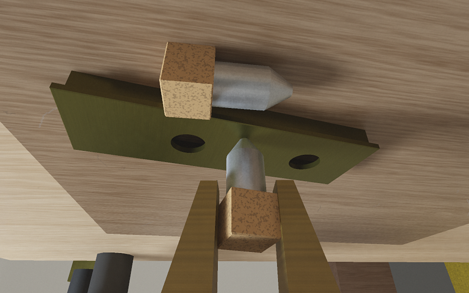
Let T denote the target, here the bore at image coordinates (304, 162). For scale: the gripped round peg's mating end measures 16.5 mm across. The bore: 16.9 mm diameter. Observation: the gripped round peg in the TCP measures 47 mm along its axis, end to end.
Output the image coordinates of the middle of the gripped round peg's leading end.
(244, 141)
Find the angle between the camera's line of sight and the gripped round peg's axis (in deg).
52 degrees
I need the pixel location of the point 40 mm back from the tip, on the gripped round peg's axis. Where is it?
(247, 224)
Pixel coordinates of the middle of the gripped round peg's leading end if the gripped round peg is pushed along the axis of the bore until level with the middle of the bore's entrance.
(244, 138)
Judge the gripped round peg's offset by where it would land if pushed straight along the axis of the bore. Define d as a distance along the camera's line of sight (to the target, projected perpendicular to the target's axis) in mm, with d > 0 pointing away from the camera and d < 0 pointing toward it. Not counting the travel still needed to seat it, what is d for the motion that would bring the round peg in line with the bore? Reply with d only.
29
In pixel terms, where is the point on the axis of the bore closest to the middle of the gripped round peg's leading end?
(304, 164)
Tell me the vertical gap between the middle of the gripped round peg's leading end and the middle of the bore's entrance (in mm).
1 mm
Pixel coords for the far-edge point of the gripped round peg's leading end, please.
(245, 144)
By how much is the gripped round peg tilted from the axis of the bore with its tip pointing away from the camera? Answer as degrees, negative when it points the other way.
4
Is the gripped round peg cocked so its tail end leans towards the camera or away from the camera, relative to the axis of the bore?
Towards
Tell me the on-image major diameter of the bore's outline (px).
32 px
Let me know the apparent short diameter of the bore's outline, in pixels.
14 px
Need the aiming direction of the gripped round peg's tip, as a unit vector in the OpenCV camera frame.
[-0.01, -0.80, 0.59]
